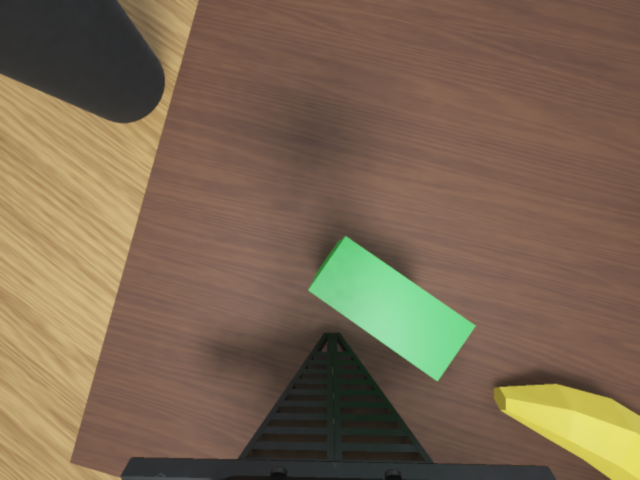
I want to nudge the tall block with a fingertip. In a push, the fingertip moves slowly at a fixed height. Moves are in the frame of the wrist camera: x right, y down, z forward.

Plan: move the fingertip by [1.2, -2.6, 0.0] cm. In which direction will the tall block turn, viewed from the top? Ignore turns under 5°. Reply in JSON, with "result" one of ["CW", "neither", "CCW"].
{"result": "CW"}

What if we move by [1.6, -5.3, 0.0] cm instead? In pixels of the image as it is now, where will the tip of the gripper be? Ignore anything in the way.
[361, 238]
